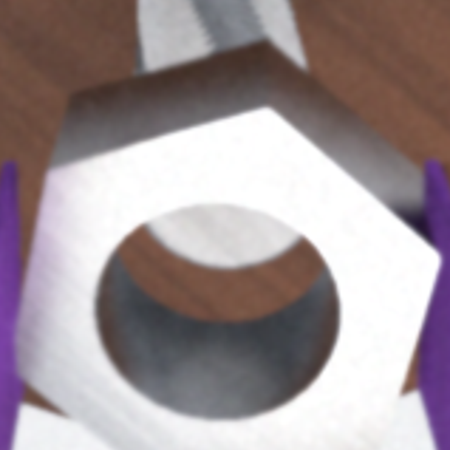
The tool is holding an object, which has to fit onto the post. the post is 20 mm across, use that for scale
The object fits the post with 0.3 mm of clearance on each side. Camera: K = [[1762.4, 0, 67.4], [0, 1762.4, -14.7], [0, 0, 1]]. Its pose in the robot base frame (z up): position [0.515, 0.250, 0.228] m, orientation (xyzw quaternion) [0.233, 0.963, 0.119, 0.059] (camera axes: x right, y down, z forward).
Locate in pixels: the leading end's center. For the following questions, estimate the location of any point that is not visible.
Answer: (222, 221)

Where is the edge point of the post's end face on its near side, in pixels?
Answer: (221, 90)

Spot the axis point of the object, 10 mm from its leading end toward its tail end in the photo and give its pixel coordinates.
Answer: (219, 273)

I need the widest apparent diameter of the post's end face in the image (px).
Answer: 187

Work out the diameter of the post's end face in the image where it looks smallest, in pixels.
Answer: 174

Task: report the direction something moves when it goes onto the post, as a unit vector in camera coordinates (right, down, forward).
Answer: [0.06, -0.26, 0.96]

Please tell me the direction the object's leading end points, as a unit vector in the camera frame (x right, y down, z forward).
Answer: [0.11, -0.32, 0.94]

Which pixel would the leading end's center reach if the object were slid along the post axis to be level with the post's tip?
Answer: (220, 180)

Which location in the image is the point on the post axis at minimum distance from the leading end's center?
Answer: (231, 220)

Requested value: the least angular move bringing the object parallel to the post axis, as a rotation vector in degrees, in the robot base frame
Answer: [2, -4, 0]

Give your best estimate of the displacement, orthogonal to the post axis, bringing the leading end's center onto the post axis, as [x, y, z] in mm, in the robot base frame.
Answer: [-0.8, 0.2, 0.0]

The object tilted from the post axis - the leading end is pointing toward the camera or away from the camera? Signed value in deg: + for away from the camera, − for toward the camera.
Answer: -3

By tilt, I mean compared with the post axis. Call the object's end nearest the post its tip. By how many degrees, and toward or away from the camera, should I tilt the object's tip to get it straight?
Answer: 3 degrees, away from the camera.

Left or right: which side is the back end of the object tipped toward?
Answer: Left

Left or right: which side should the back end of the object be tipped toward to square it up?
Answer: Right

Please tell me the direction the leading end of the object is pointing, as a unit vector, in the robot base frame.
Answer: [-0.07, -0.03, -1.00]

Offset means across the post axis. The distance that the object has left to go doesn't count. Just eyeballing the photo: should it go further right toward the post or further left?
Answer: It should go further right.

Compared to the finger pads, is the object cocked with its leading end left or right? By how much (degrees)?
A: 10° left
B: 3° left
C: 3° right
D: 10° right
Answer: C
